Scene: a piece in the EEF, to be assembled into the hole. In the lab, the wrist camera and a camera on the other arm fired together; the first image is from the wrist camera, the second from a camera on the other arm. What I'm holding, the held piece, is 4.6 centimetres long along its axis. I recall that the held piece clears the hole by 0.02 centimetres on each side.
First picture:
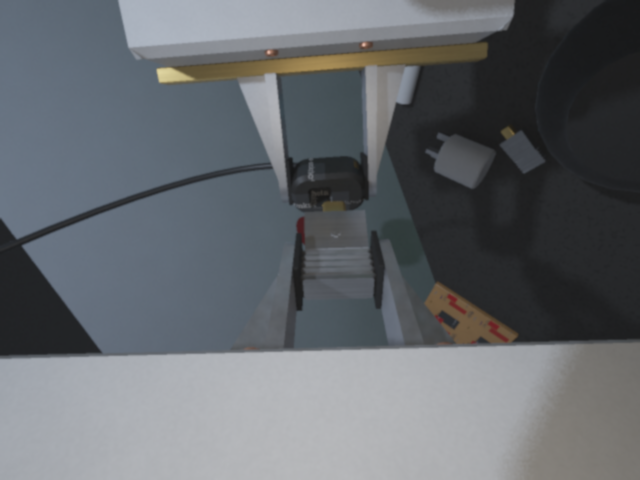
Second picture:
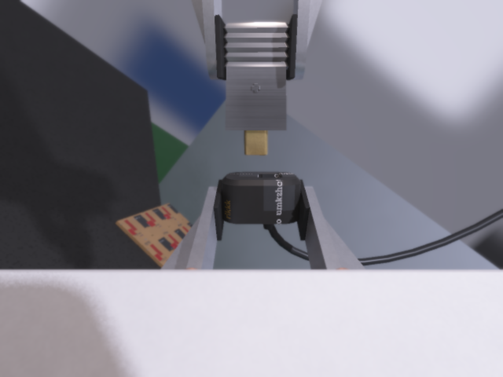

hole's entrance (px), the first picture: [320, 198]
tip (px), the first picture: [334, 210]
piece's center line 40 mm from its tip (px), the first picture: [337, 276]
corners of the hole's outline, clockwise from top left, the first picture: [308, 189], [331, 187], [332, 206], [310, 208]
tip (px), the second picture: [256, 153]
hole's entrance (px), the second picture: [269, 175]
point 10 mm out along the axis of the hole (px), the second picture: [269, 150]
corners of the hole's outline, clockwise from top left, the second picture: [257, 172], [279, 172], [281, 177], [257, 177]
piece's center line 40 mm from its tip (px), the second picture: [256, 43]
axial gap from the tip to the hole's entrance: 8.8 mm
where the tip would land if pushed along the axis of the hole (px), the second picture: [256, 174]
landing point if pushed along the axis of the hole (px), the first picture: [333, 199]
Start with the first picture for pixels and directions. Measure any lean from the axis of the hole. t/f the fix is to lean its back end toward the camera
false
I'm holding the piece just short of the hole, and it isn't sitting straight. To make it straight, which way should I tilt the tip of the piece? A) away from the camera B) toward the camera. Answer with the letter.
B
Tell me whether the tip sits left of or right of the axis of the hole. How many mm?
right, 5.3 mm
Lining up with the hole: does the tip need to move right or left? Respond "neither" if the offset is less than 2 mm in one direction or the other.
left
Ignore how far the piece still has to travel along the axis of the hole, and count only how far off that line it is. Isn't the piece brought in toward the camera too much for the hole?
No
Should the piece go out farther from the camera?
No
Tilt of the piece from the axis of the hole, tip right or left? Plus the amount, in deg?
right, 0.2 degrees
